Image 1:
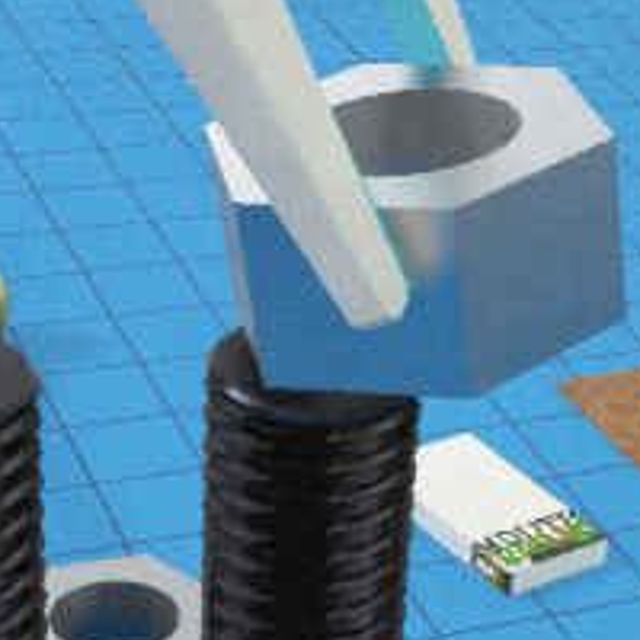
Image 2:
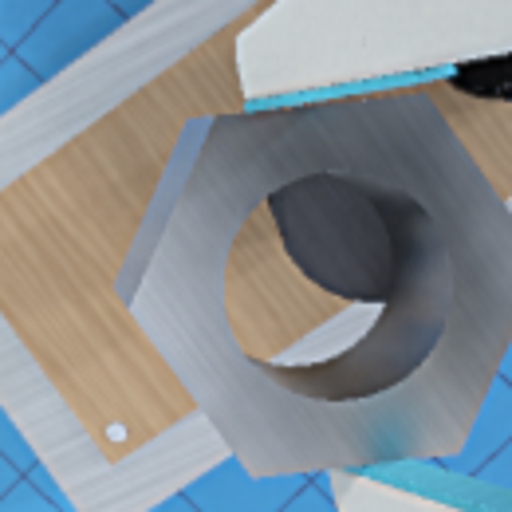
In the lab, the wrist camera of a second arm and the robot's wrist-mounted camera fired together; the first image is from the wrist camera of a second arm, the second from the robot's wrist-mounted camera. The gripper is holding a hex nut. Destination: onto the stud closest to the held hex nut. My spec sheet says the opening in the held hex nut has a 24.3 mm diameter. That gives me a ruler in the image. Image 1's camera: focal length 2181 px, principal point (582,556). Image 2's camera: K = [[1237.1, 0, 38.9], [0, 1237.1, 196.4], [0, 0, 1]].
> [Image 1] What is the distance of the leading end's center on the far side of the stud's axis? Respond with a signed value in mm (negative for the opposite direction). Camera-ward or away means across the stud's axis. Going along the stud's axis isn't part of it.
1.5

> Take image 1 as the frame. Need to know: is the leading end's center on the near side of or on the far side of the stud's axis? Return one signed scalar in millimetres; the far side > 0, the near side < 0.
1.5

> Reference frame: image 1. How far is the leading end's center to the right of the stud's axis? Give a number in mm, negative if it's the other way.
11.6

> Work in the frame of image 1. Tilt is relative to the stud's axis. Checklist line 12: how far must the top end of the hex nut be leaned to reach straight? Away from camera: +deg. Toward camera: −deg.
-1.6°
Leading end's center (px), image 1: (426,310)
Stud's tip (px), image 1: (315,360)
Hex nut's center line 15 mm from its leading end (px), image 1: (410,180)
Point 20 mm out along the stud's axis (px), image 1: (323,189)
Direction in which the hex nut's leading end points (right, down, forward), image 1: [0.07, 0.84, 0.53]
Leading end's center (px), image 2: (293,266)
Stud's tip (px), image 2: (373,213)
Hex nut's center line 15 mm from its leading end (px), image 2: (325,280)
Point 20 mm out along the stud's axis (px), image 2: (395,232)
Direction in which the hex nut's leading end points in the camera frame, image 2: [-0.03, -0.05, 1.00]
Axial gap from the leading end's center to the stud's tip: 6.2 mm
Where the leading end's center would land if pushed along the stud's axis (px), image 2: (291,259)
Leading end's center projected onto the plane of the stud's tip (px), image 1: (422,361)

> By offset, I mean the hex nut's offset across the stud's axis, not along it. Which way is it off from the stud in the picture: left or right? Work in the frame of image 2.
Left

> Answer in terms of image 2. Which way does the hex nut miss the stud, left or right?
left
